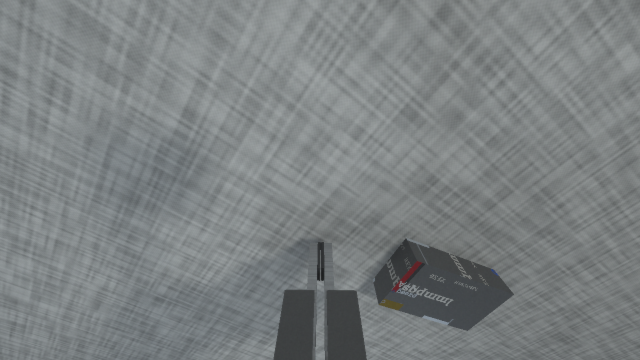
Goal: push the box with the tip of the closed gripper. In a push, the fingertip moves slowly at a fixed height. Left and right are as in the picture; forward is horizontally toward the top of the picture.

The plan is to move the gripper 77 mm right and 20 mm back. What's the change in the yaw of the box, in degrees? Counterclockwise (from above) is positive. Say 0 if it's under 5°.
-14

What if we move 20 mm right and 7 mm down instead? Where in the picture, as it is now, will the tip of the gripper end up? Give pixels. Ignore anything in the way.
(350, 240)

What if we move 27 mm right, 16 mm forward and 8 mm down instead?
(362, 221)
